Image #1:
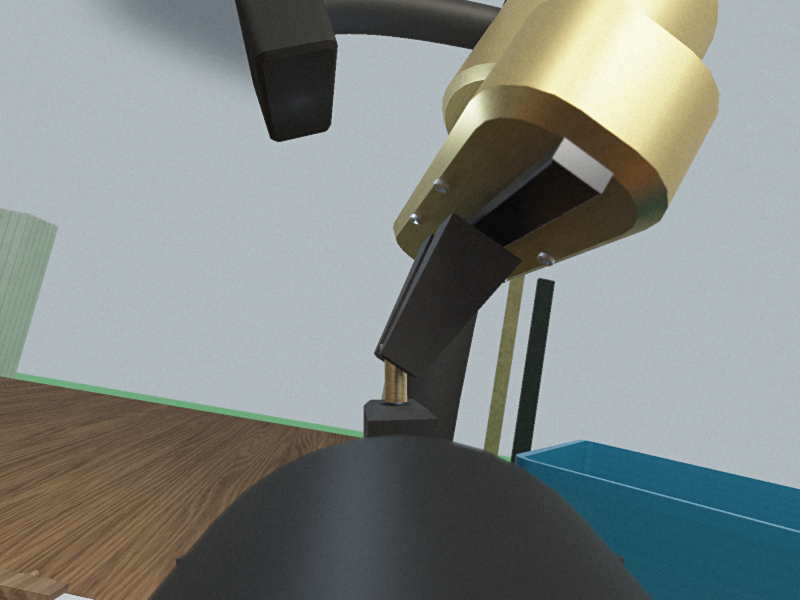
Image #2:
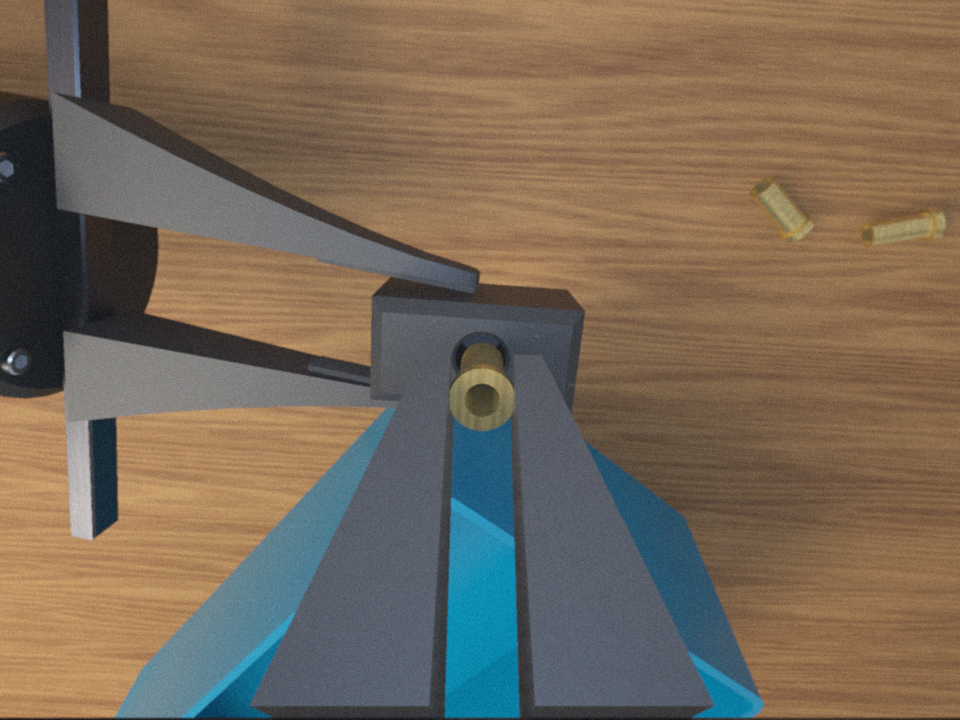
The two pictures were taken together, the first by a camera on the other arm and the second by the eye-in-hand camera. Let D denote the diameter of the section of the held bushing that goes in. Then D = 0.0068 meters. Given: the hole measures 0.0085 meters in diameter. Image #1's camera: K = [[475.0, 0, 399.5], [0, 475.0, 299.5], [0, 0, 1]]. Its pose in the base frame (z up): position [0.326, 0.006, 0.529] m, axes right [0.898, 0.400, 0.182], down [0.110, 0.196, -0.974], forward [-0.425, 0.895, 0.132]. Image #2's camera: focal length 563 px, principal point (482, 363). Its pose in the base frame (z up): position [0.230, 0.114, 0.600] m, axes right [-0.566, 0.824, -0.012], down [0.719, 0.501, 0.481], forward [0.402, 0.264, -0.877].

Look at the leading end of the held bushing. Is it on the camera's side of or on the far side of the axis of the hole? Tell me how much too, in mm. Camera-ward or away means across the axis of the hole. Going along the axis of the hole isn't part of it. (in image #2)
far side, 0.3 mm
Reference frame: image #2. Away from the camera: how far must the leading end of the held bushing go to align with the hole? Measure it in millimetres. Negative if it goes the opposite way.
-0.3
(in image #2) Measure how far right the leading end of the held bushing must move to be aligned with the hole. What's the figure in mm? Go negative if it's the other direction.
-0.2
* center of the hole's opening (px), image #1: (395, 403)
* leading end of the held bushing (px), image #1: (396, 401)
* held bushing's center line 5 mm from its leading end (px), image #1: (395, 384)
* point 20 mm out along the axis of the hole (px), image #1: (394, 336)
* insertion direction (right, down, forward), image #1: [0.01, 0.99, -0.11]
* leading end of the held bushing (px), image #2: (482, 362)
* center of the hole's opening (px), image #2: (480, 359)
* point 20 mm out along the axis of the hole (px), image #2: (480, 404)
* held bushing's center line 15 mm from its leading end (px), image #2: (482, 394)
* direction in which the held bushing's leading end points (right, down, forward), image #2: [0.00, -0.30, 0.95]
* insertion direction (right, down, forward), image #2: [0.00, -0.30, 0.95]
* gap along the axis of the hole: 0.7 mm
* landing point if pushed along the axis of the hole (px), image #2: (482, 361)
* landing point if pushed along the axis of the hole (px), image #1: (396, 403)
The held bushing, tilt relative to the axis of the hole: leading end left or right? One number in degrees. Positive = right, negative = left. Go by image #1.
0
